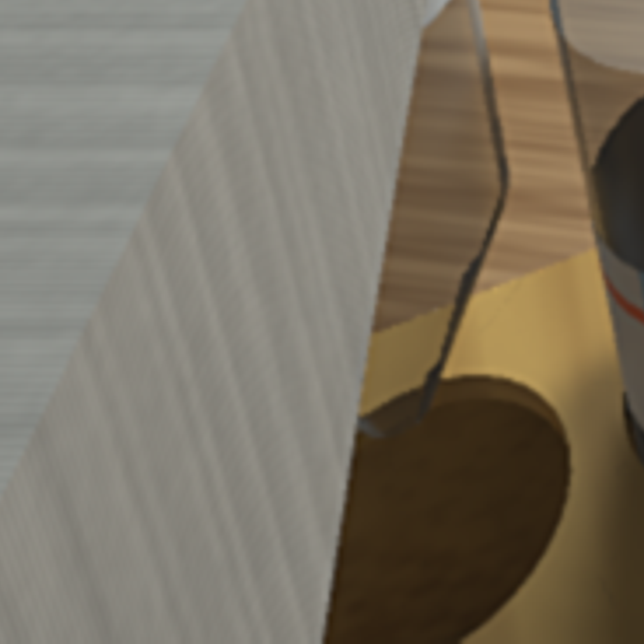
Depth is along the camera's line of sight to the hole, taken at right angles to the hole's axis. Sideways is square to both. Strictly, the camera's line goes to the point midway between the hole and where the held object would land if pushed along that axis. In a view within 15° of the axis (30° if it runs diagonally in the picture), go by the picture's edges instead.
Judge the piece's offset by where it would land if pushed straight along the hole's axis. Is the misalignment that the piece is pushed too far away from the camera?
Yes
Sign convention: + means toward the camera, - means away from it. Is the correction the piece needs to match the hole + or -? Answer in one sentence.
The correction is +.
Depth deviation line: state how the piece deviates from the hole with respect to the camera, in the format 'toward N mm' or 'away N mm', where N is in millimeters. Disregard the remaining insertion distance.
away 2 mm
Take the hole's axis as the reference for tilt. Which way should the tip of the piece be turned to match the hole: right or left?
Right
